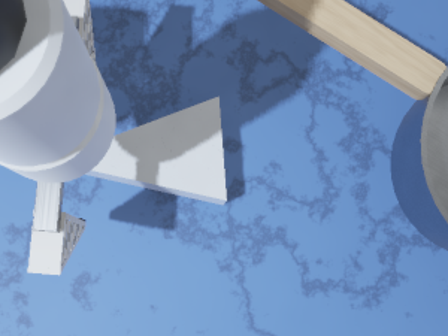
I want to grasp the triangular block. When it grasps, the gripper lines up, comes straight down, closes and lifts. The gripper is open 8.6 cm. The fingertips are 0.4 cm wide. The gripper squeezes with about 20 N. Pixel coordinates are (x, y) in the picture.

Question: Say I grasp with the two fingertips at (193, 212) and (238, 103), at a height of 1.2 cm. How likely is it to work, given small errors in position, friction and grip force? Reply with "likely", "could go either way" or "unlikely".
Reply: could go either way
